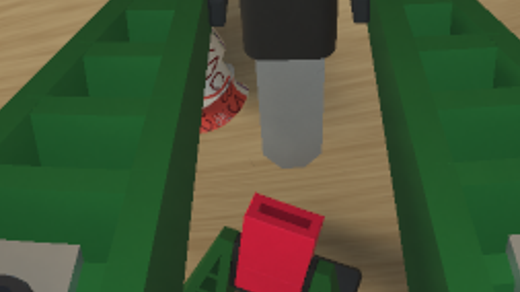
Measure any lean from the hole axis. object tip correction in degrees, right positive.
-6
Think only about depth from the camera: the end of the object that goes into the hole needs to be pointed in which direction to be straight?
Toward the camera
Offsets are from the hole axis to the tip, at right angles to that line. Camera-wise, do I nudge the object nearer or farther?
farther
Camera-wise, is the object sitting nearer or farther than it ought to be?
nearer
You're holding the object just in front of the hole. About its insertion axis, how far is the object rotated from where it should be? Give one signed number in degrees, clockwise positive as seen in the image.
-20°
